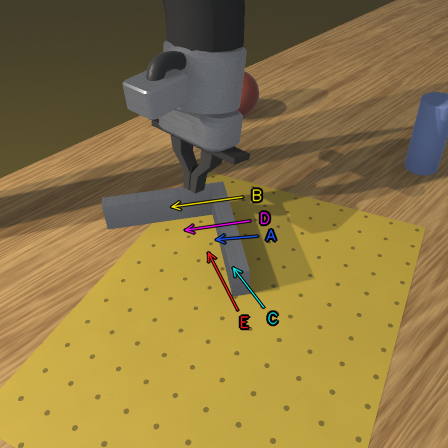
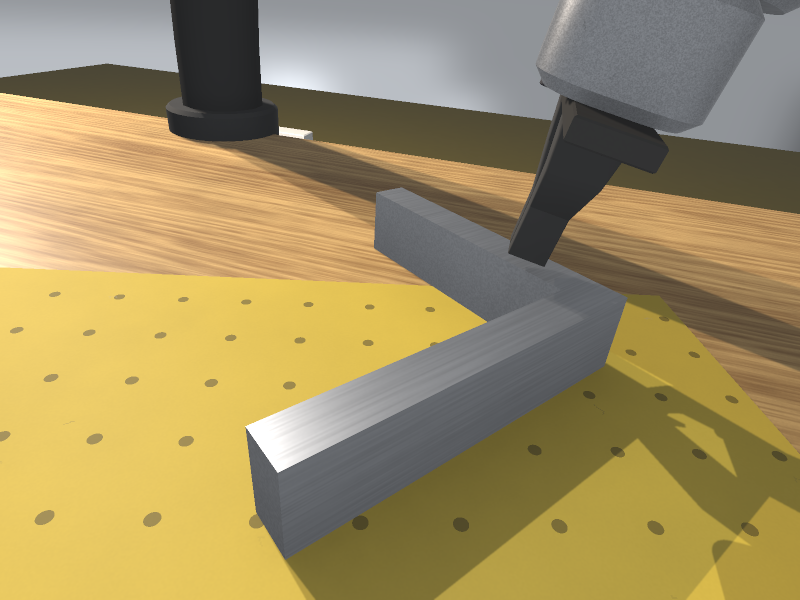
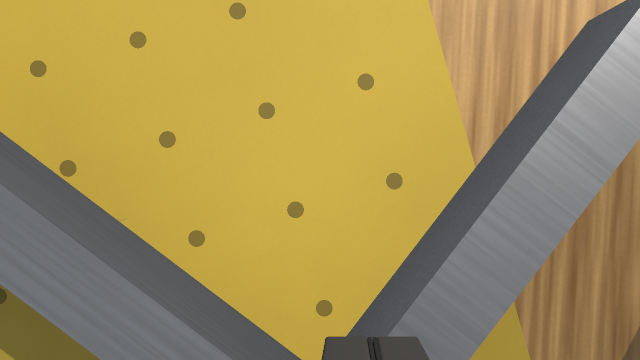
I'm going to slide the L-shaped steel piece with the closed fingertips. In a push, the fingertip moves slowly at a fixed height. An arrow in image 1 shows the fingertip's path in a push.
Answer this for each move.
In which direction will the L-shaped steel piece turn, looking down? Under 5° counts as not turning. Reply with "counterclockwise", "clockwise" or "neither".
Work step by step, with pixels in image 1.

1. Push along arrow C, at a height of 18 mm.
Center of mass: (194, 220)
Path: (263, 307) to (233, 268)
Looking along the push, its line passes 1 mm right of the center of mass.
That leaves almost no lever to turn it.
Answer: neither
